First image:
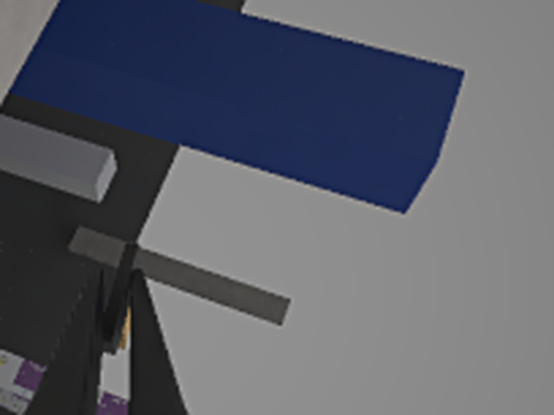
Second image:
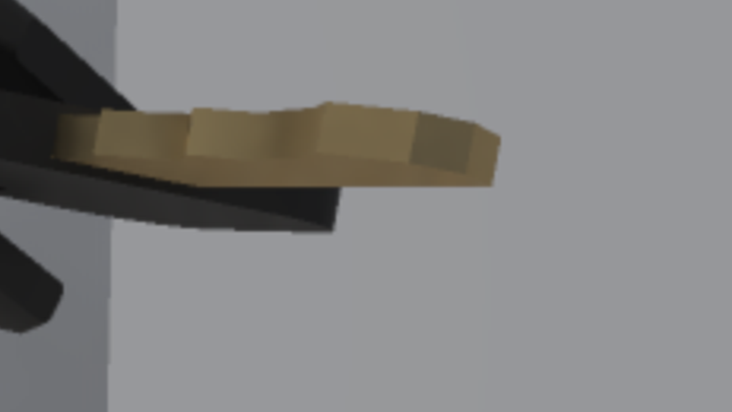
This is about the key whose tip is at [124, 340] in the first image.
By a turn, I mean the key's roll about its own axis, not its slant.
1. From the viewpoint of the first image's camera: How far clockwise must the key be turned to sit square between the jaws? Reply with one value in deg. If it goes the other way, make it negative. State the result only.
-16
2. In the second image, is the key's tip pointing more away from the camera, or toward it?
Toward
